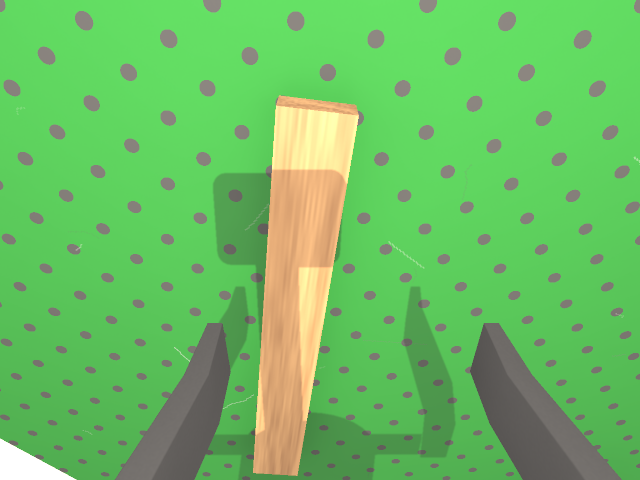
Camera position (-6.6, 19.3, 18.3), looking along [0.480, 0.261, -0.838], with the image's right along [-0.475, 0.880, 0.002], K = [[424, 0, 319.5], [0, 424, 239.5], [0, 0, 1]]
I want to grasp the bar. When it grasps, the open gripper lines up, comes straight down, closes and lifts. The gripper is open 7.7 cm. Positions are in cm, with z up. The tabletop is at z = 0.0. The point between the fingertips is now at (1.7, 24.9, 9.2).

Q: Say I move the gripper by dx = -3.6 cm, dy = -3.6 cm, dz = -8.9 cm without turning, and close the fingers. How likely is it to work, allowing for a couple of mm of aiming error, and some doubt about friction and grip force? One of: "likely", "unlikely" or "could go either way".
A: likely
